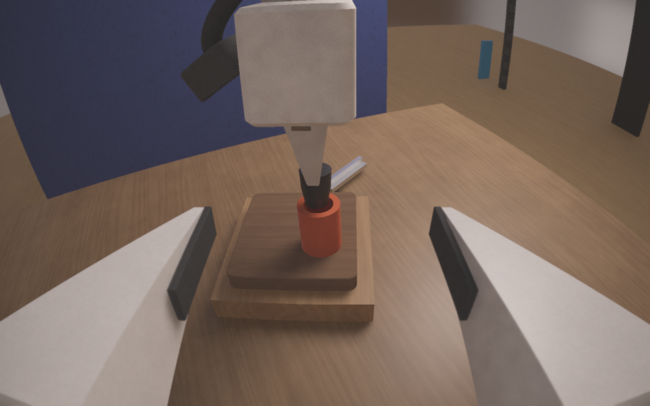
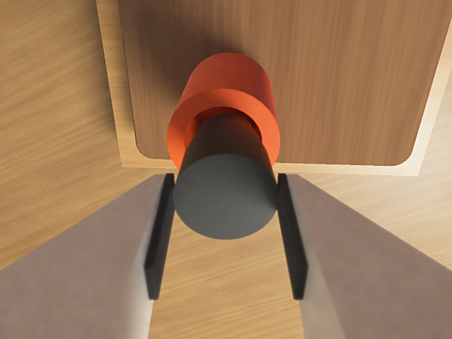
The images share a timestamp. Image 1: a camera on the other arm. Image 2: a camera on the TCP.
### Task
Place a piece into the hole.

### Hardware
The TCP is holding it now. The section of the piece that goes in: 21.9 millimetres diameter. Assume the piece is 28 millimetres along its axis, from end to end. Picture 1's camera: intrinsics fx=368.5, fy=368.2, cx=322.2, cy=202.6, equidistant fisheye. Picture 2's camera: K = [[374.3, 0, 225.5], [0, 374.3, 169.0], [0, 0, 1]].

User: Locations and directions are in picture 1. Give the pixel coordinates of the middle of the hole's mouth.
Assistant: (318, 203)
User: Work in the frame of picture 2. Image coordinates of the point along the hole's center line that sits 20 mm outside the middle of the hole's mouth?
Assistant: (218, 181)
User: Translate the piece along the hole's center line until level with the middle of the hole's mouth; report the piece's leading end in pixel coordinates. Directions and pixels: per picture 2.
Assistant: (226, 139)
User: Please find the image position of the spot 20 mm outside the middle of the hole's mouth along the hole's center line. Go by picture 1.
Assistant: (316, 181)
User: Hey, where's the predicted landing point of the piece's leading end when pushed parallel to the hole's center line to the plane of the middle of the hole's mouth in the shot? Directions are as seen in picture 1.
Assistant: (316, 203)
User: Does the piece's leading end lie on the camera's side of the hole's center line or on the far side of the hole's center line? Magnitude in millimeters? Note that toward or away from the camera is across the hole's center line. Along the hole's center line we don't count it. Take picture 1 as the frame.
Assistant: far side, 1.0 mm
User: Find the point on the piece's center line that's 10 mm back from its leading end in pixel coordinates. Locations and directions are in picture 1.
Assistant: (316, 191)
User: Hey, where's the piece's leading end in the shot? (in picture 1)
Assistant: (316, 202)
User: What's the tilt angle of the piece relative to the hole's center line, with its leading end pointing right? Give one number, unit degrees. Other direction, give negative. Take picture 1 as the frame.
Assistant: -2
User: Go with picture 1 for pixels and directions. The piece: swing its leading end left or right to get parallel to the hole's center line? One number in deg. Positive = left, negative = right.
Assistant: -2
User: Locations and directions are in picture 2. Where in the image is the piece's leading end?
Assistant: (226, 140)
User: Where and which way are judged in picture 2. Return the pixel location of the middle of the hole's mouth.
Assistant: (223, 143)
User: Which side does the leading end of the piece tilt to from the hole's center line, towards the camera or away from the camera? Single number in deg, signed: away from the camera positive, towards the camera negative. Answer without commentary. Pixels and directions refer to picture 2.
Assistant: -1
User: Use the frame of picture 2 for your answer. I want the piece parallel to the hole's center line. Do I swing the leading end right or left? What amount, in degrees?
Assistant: right, 3°
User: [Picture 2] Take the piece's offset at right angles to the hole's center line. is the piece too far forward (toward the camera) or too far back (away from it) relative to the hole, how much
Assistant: too far forward, 1.4 mm
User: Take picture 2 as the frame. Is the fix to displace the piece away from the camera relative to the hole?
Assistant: Yes
